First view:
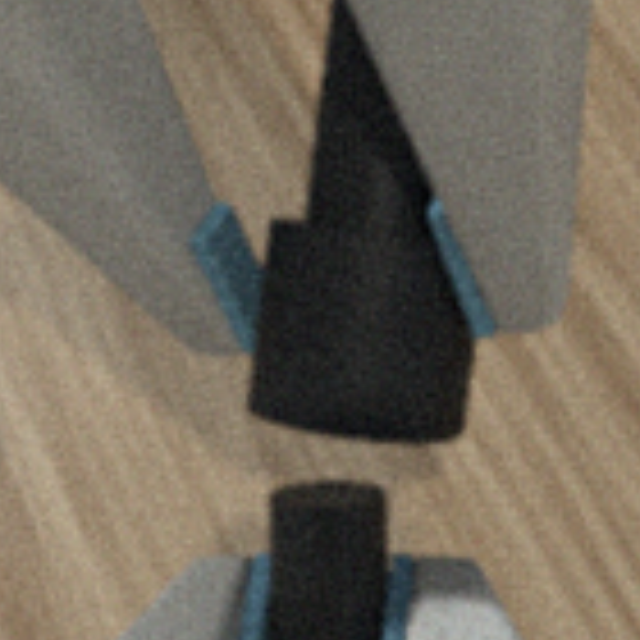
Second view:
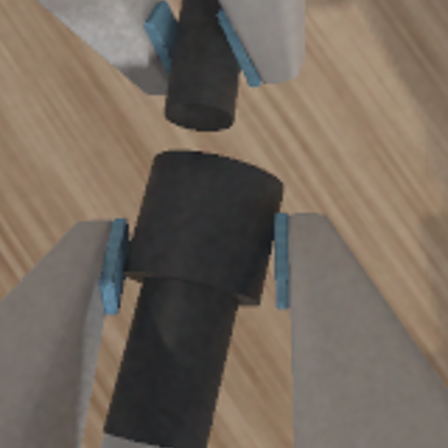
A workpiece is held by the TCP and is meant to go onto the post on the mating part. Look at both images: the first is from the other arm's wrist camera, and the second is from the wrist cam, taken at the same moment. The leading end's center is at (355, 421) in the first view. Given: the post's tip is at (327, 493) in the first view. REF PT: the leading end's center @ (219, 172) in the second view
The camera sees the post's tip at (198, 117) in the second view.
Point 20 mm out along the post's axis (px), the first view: (325, 284)
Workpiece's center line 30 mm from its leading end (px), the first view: (393, 131)
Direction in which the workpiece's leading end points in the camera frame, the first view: [-0.14, 0.99, 0.08]
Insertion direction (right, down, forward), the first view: [0.00, 0.99, 0.10]
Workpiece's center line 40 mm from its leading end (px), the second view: (159, 423)
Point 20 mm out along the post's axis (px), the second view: (181, 241)
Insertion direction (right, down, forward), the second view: [0.09, -0.90, 0.43]
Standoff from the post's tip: 0.0049 m
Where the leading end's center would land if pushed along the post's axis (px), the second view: (222, 146)
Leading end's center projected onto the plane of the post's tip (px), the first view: (356, 467)

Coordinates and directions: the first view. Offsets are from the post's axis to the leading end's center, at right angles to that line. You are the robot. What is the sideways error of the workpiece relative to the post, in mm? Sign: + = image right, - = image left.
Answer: +2.8 mm

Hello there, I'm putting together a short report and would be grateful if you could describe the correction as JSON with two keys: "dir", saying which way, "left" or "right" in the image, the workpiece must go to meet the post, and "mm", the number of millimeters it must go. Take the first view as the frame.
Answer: {"dir": "left", "mm": 2.8}

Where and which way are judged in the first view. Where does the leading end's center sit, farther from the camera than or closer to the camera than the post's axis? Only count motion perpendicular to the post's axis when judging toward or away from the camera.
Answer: Farther

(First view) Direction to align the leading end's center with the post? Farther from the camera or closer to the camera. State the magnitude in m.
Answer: Closer, 0.0117 m

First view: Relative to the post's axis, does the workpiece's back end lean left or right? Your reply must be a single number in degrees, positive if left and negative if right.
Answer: -7.8

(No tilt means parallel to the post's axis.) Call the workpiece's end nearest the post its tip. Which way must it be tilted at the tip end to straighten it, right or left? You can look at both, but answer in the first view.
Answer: right

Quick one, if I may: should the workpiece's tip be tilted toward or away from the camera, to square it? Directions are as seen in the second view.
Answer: Away

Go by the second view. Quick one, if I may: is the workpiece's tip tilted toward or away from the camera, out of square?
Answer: Toward
